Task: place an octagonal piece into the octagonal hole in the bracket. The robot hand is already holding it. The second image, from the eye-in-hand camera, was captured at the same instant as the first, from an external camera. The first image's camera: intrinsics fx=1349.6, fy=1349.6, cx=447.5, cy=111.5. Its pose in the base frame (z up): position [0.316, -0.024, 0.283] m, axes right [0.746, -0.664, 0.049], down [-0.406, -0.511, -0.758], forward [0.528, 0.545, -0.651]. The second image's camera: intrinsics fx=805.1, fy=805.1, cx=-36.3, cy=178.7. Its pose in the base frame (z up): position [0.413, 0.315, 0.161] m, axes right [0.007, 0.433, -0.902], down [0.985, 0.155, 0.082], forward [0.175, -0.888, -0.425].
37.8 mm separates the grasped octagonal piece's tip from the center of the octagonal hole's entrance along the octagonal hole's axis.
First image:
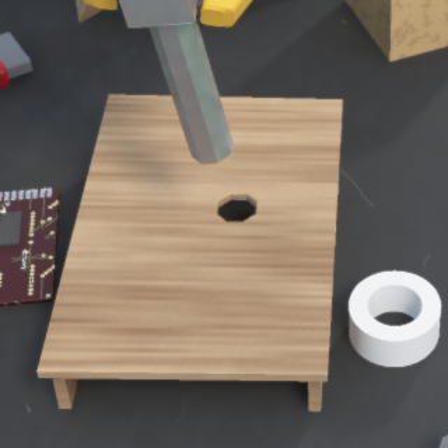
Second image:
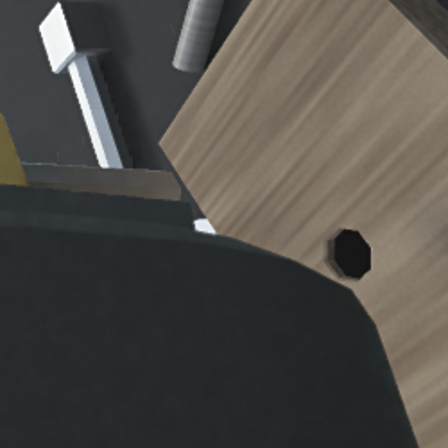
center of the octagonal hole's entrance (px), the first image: (236, 206)
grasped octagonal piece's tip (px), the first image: (212, 151)
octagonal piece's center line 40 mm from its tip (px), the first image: (172, 23)
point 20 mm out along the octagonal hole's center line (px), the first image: (232, 152)
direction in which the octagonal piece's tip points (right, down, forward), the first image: [0.11, 0.74, 0.66]
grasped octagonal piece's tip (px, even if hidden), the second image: (163, 195)
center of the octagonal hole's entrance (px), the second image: (346, 254)
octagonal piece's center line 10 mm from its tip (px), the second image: (125, 194)
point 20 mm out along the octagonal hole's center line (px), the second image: (275, 267)
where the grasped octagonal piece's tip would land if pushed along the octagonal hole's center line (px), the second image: (300, 180)
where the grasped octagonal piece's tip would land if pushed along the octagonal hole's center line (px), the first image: (222, 256)
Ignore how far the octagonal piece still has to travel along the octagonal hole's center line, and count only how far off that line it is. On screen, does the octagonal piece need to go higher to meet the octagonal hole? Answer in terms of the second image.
No
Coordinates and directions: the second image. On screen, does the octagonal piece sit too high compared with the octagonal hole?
Yes
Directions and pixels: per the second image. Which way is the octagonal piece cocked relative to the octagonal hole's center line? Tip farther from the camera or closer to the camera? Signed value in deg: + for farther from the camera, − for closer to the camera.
+7
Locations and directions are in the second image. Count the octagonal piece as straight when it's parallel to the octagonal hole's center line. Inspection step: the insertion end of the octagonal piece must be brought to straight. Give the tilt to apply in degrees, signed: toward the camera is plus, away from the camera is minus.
7°
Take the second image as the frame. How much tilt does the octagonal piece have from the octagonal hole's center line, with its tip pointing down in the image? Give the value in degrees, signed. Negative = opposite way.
+6
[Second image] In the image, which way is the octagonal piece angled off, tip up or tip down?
Tip down
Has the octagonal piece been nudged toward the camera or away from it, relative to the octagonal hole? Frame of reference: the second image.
Away from it
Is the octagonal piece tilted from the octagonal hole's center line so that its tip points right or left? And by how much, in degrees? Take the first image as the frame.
right, 9 degrees
